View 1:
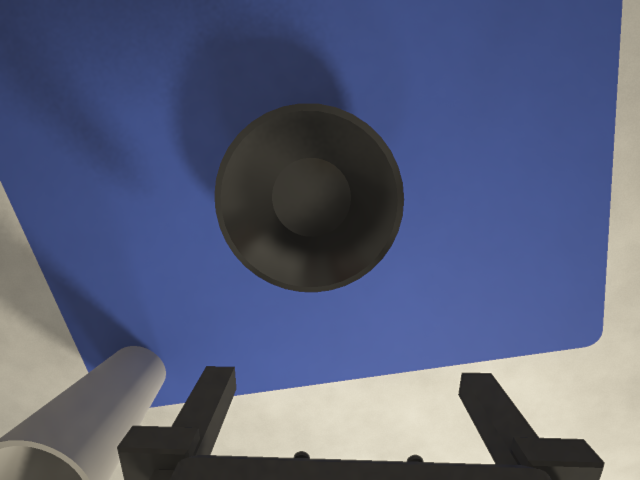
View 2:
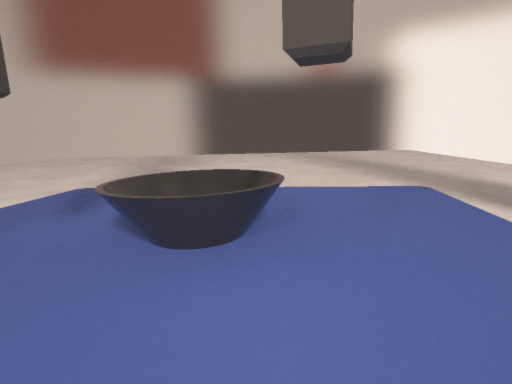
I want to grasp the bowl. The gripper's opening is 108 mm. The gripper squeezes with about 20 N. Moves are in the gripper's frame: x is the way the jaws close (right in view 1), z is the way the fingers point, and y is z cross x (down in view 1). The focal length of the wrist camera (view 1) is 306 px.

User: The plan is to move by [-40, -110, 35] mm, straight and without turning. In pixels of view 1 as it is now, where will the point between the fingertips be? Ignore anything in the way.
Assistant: [270, 144]

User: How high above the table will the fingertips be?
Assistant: 37 mm

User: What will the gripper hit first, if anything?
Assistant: Nothing

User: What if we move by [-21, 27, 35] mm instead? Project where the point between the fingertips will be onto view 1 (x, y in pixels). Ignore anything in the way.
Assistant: [307, 375]

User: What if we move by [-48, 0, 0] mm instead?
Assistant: [248, 375]

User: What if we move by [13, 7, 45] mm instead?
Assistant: [362, 338]

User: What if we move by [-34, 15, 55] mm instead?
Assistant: [290, 338]
